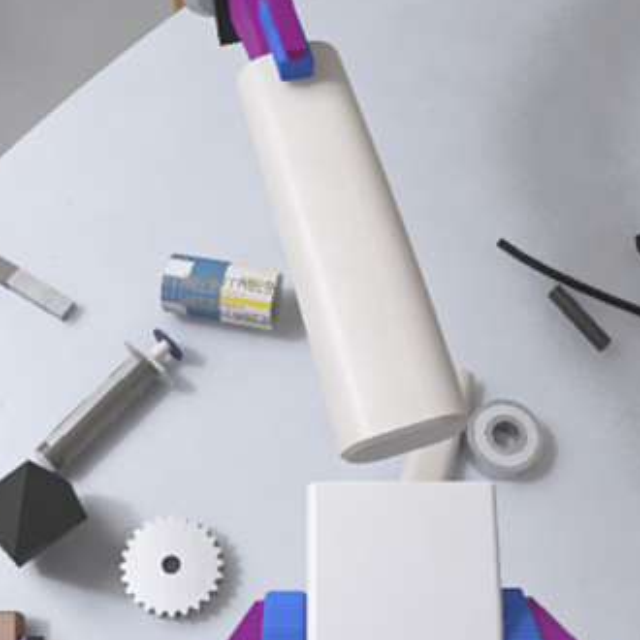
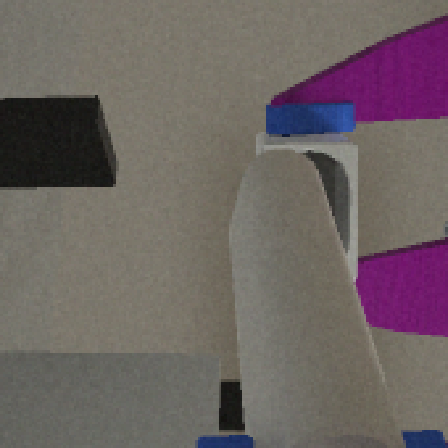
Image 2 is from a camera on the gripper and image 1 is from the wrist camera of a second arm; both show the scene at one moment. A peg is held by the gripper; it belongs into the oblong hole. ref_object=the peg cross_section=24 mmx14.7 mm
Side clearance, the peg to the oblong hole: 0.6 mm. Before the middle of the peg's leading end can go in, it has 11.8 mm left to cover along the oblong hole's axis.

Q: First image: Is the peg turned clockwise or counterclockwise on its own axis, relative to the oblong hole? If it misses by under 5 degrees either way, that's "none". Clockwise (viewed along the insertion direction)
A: clockwise
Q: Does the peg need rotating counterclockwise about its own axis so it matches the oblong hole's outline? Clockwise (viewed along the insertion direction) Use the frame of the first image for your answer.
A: yes
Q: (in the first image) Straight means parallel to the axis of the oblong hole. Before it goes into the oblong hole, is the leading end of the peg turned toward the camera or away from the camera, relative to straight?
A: away
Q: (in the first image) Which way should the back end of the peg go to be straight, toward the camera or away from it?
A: Away from the camera, by 3°.
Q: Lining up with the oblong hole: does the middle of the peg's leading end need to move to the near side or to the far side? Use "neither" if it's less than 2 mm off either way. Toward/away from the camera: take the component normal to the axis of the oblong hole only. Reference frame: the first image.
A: near side
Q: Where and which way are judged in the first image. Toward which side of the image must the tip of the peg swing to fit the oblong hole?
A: Left
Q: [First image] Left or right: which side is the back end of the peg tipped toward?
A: Left
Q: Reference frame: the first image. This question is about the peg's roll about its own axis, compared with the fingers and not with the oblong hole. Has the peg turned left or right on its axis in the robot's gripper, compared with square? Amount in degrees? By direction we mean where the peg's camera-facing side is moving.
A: left, 14 degrees
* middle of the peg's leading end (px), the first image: (407, 443)
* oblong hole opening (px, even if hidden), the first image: (396, 497)
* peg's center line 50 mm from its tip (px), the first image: (335, 210)
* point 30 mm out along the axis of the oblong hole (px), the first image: (389, 330)
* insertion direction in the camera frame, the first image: [0.00, 0.95, -0.30]
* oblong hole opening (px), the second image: (309, 213)
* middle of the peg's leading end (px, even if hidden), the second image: (274, 206)
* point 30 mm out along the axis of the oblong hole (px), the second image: (323, 239)
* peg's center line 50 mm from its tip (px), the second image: (298, 335)
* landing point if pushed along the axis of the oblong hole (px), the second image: (271, 198)
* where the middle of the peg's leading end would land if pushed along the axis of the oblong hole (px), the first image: (409, 508)
